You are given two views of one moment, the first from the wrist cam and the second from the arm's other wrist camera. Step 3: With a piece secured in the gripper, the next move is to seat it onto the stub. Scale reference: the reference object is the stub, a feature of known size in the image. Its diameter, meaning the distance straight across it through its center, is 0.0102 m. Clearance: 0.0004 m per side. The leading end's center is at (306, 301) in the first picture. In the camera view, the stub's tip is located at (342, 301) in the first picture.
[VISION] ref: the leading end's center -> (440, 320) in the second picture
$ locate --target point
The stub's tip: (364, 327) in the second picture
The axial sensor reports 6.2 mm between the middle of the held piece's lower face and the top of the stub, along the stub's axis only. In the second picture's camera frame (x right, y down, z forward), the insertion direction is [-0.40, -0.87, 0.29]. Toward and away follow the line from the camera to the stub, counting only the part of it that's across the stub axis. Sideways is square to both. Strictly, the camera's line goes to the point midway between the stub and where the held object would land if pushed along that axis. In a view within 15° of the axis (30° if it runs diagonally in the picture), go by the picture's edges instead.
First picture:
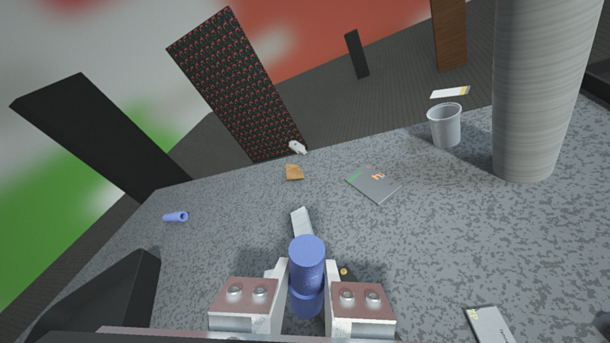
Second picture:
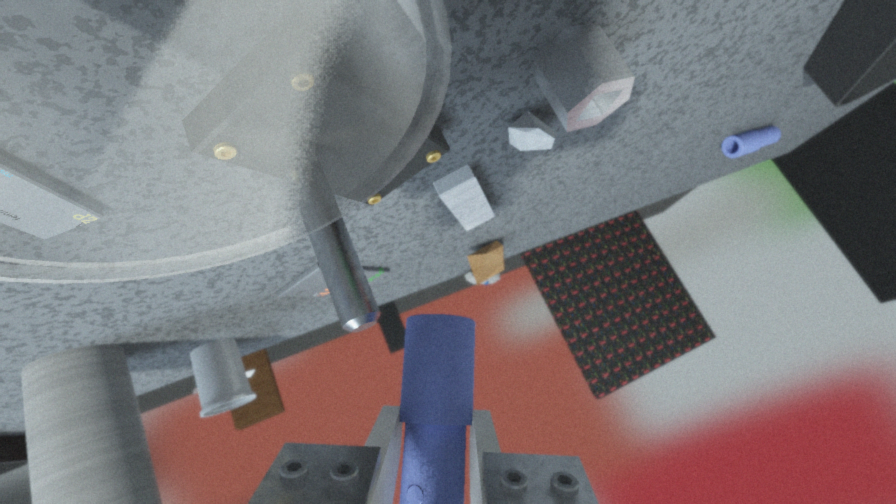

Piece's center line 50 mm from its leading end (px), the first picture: (306, 249)
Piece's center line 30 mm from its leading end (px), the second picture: (434, 447)
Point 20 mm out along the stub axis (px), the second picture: (393, 403)
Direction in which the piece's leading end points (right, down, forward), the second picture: [0.04, -0.95, 0.32]
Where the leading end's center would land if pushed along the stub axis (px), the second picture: (431, 298)
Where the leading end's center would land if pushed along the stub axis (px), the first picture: (311, 305)
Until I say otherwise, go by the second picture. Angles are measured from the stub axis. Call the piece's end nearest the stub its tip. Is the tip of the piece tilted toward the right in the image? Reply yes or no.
yes
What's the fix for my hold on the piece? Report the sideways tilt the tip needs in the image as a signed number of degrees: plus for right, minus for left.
-26°
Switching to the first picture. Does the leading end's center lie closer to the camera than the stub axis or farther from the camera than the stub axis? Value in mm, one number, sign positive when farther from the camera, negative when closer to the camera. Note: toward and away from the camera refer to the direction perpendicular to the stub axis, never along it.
13.4
